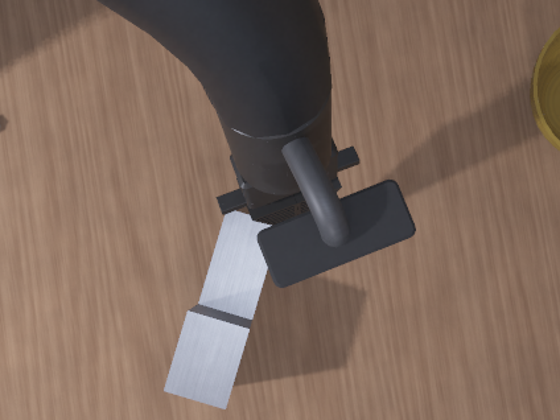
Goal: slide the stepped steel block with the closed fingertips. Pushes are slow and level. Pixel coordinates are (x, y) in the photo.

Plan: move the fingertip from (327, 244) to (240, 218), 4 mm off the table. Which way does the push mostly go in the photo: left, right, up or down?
left

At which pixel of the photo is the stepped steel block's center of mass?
(217, 335)

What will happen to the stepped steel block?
It slides, and turns counterclockwise by about 20° (seen from above).
